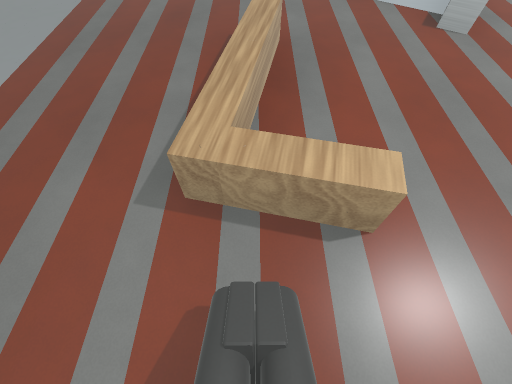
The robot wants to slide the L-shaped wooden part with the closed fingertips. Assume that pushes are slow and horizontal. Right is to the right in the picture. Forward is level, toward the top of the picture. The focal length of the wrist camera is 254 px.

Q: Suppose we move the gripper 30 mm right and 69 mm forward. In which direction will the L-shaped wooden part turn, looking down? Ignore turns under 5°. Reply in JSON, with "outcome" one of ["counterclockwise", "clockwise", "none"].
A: {"outcome": "counterclockwise"}
